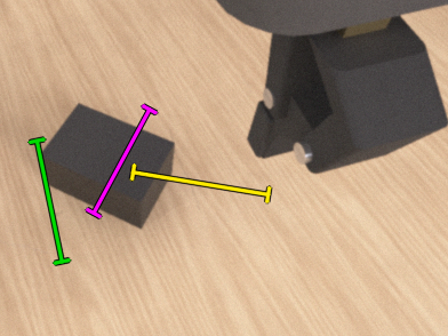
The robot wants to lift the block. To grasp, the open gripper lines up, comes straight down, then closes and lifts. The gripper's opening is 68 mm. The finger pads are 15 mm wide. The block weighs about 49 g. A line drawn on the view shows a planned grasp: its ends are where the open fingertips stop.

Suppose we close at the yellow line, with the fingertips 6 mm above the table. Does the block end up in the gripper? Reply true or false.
false
